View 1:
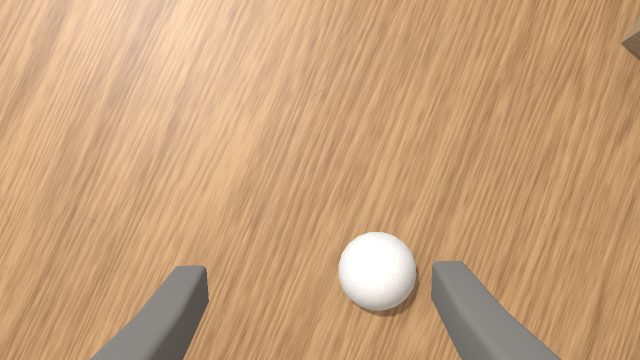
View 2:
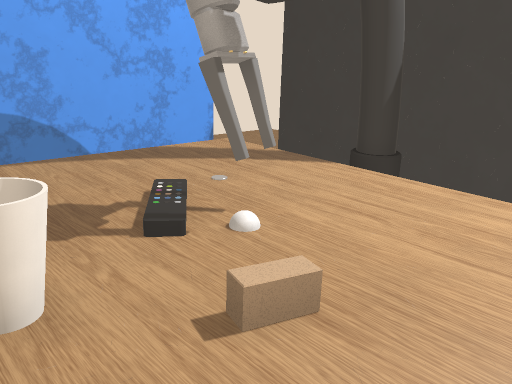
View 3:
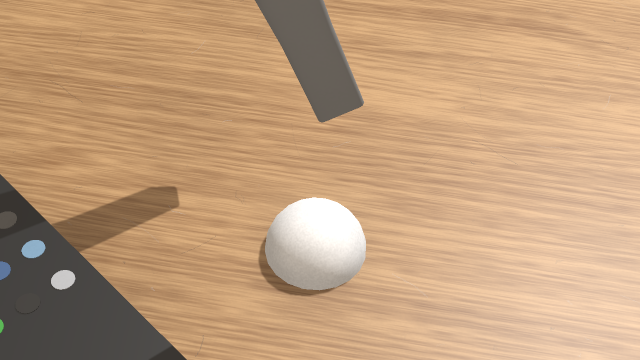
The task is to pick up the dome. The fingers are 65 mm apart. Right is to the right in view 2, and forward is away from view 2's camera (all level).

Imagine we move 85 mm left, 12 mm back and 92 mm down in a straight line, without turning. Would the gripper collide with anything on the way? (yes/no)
yes
